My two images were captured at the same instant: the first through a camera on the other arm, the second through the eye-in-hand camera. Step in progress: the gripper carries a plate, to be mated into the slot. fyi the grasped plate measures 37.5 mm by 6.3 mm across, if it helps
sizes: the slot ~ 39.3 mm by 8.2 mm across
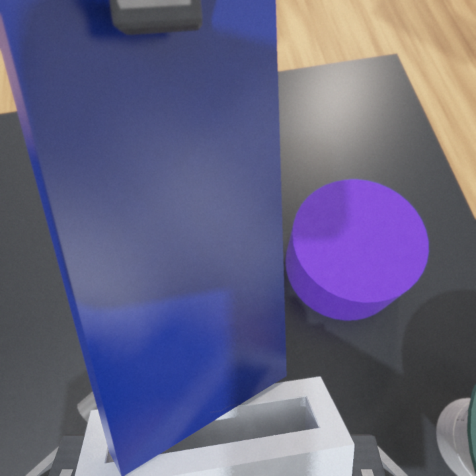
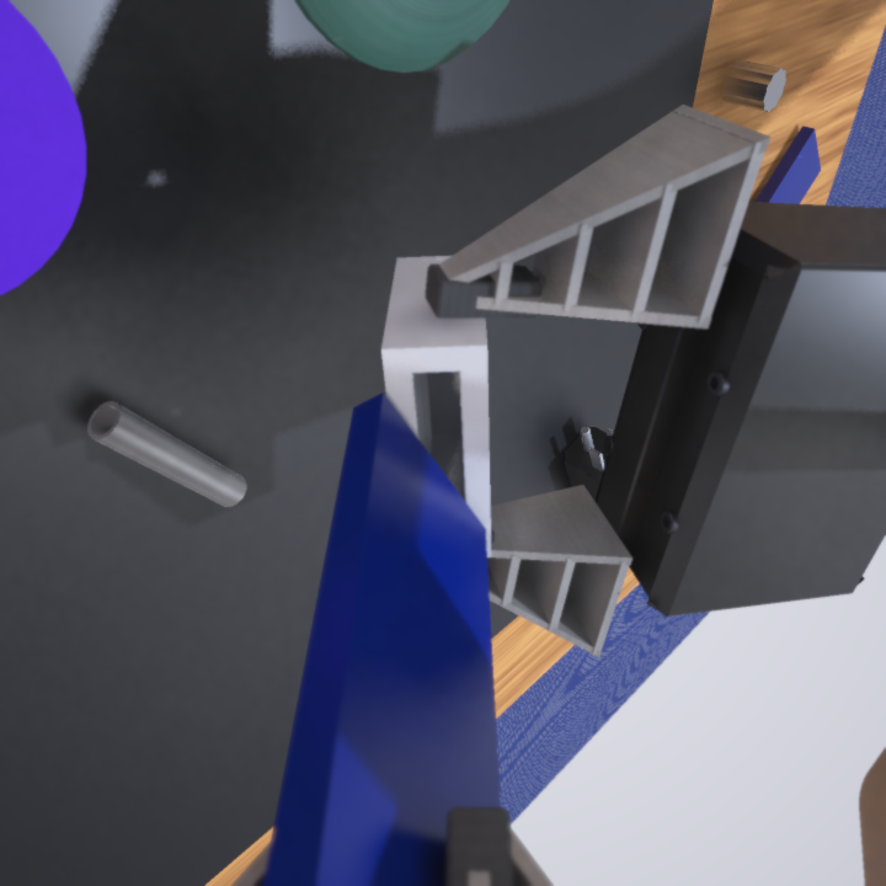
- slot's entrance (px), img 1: (214, 426)
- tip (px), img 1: (206, 411)
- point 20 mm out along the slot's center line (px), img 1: (206, 340)
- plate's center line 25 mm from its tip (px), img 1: (192, 303)
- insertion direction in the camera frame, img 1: [0.04, 0.93, 0.38]
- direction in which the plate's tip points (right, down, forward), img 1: [0.07, 0.92, 0.38]
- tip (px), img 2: (423, 471)
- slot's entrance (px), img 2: (441, 463)
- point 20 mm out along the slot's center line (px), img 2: (440, 535)
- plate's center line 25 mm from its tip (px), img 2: (419, 568)
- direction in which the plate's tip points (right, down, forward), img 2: [0.00, -0.60, 0.80]
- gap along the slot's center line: 0.6 mm
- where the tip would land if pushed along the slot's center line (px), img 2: (423, 469)
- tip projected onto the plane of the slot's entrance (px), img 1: (206, 413)
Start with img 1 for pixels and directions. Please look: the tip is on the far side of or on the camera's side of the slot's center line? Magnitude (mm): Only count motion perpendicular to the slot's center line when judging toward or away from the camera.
3.5 mm to the far side
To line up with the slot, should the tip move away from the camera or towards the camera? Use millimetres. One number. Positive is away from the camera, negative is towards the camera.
-3.5
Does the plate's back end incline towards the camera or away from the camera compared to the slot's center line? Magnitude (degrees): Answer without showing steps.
0°
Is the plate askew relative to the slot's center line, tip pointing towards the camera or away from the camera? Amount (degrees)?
0°
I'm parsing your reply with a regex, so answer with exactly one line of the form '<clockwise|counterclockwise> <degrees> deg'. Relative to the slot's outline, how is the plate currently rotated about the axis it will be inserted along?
counterclockwise 27 deg
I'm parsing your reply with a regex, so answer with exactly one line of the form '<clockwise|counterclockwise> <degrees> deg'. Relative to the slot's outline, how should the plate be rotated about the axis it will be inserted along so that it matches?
clockwise 27 deg
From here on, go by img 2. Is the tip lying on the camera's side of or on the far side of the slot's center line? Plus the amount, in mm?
1.5 mm to the far side
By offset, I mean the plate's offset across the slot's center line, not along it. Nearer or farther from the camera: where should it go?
nearer
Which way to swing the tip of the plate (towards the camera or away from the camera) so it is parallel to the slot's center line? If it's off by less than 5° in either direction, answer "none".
none
